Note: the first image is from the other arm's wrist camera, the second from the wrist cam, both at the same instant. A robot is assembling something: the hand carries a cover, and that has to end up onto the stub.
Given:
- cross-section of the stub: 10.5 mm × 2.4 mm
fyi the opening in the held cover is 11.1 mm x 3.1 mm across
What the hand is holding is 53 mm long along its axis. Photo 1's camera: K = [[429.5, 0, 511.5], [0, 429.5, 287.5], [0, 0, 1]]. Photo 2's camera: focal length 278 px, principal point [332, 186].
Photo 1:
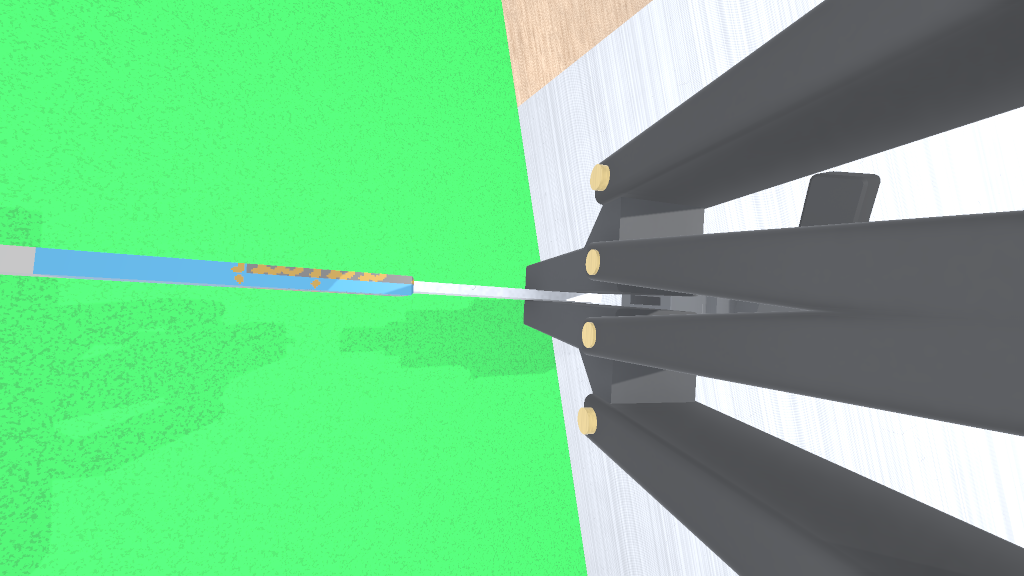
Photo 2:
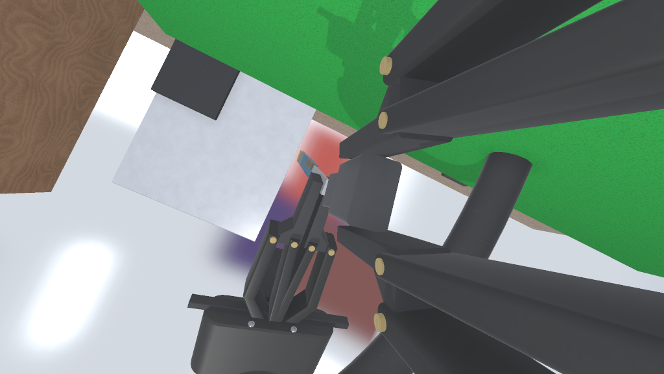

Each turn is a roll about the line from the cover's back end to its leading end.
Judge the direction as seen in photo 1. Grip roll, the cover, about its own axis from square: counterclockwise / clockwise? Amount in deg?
Counterclockwise, 13.4 deg
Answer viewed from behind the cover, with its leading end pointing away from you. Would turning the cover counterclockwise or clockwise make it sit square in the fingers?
Counterclockwise
